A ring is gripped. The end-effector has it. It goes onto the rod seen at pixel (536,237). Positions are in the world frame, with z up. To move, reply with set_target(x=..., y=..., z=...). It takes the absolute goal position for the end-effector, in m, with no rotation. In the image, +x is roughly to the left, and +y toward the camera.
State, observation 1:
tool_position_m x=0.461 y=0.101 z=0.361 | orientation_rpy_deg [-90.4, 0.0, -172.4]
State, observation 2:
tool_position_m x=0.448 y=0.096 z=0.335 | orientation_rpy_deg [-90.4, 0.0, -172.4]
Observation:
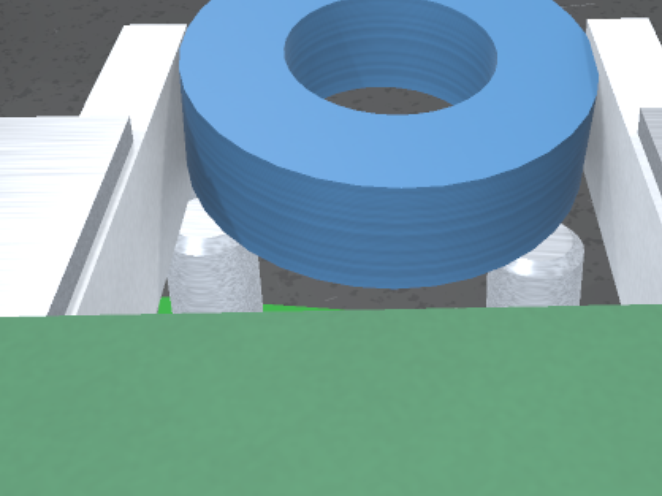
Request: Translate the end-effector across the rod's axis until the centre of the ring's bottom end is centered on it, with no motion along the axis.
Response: set_target(x=0.426, y=0.076, z=0.335)
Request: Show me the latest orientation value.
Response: [-90.4, 0.0, -172.4]
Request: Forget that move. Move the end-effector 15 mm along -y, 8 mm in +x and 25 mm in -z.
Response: set_target(x=0.456, y=0.081, z=0.310)
